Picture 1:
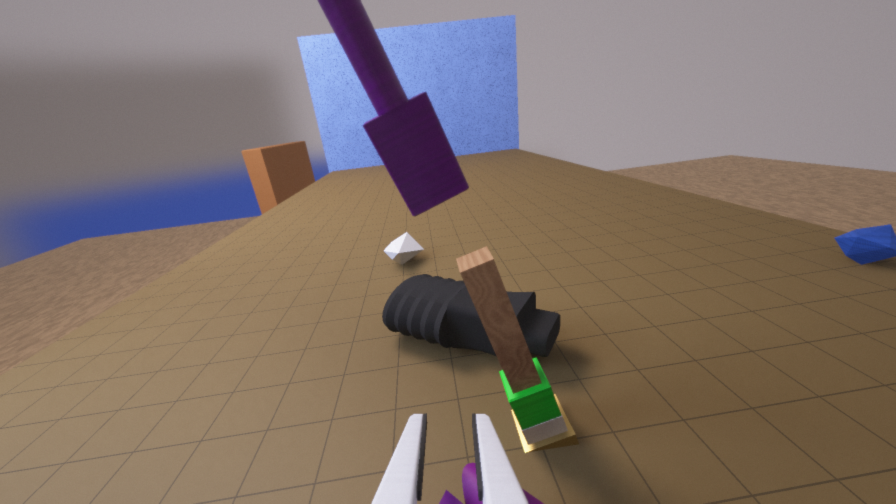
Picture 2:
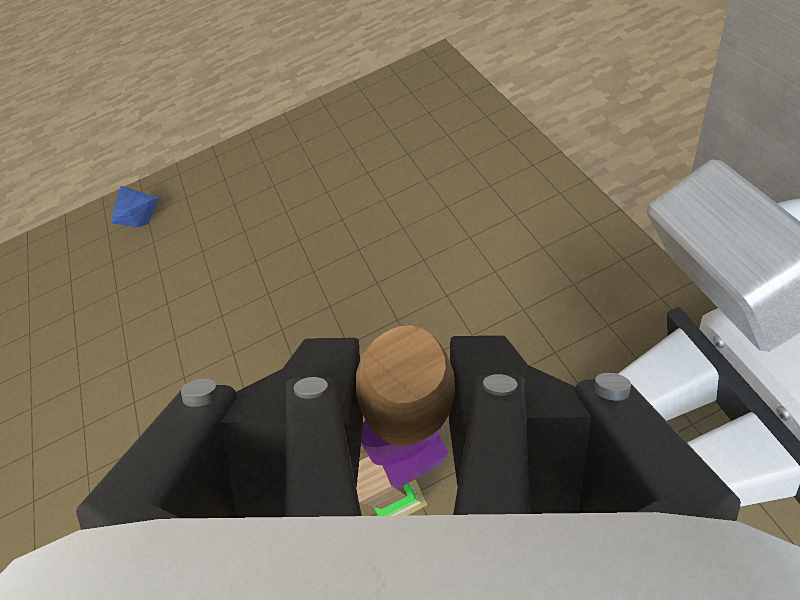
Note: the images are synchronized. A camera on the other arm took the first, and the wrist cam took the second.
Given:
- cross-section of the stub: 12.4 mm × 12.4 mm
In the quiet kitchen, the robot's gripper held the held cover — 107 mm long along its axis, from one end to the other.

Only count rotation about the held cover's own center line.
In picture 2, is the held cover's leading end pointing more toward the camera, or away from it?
away
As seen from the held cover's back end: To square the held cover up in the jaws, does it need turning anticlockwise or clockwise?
clockwise
